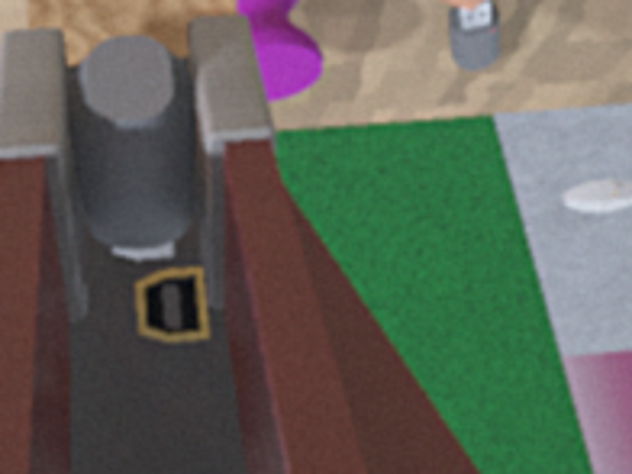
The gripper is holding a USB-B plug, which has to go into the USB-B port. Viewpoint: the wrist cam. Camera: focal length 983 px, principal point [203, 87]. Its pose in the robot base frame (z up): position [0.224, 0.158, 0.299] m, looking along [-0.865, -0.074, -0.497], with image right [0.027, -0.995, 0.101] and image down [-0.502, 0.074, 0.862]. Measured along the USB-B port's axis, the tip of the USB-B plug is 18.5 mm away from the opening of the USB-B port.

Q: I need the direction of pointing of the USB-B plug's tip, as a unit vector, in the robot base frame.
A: [-1.00, 0.00, 0.00]
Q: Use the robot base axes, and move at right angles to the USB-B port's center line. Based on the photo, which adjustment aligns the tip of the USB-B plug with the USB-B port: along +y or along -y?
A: -y
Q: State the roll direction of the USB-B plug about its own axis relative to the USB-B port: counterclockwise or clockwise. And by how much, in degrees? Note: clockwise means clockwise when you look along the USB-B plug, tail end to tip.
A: 0°
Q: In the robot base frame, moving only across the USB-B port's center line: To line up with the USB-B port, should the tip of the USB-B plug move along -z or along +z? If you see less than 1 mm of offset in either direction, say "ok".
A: +z
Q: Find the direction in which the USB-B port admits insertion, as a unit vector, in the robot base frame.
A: [-1.00, 0.00, 0.00]
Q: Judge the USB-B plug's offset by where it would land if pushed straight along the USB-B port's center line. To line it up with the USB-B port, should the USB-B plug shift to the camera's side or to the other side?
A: the camera's side
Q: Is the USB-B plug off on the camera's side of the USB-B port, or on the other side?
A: the other side
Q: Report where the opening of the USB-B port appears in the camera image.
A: [171, 305]
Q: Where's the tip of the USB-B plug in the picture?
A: [140, 229]
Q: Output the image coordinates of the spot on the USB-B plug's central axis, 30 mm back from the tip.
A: [132, 119]
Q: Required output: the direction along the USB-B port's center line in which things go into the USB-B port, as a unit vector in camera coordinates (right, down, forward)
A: [-0.03, 0.50, 0.86]
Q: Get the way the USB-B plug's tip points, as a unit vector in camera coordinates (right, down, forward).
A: [-0.03, 0.50, 0.86]
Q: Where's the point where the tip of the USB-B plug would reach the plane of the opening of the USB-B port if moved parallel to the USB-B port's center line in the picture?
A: [144, 277]
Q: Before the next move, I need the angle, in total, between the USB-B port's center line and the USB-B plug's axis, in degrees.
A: 0°
